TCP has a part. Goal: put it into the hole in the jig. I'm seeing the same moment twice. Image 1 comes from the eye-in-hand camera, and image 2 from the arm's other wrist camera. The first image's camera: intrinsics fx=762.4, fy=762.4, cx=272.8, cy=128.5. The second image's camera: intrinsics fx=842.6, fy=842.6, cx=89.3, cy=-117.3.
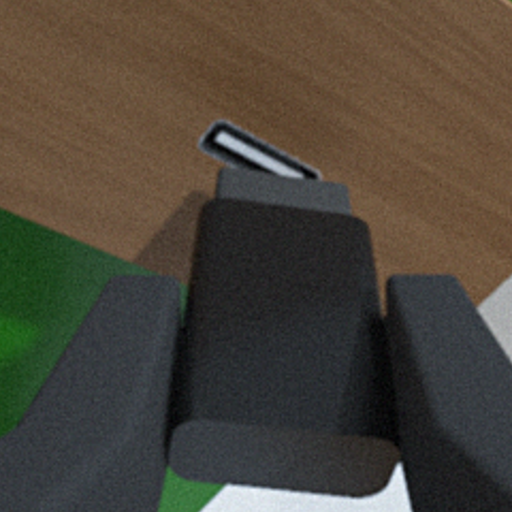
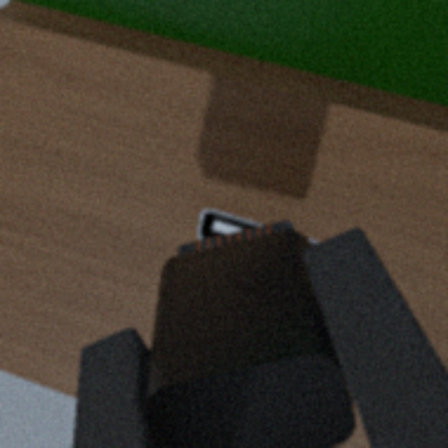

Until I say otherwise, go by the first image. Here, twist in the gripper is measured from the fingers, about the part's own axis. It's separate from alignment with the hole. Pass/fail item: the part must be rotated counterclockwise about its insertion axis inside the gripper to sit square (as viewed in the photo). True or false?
True
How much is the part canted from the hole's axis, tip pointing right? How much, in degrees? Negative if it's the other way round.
10
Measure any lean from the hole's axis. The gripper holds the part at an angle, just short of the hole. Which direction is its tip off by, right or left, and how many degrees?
Right, 10 degrees
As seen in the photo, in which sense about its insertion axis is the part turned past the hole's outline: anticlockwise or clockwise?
anticlockwise
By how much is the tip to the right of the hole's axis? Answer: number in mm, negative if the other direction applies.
2
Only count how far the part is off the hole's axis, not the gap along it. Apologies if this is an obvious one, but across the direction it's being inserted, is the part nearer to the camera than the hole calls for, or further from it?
further
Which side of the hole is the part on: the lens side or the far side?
the far side
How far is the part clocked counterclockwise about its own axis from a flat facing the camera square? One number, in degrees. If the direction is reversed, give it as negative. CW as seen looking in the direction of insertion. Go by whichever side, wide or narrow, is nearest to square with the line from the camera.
-11
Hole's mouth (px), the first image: (261, 161)
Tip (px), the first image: (281, 188)
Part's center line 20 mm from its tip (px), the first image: (282, 287)
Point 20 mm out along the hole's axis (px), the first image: (285, 251)
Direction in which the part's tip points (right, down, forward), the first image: [0.00, -0.54, 0.84]
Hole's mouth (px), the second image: (259, 241)
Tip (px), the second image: (237, 246)
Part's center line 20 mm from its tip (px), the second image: (242, 308)
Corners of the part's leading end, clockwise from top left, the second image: (176, 244), (291, 217), (300, 248), (185, 275)
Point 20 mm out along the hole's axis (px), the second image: (245, 311)
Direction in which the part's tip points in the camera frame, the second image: [0.14, 0.00, 0.99]
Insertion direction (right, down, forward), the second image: [0.29, -0.08, 0.95]
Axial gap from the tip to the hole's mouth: 4 mm
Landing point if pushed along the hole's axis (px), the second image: (240, 234)
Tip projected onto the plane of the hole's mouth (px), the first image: (277, 171)
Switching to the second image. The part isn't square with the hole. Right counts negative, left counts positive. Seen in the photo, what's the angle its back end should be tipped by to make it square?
7°
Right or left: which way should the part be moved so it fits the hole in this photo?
right
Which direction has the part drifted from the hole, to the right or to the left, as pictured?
It has drifted to the left.
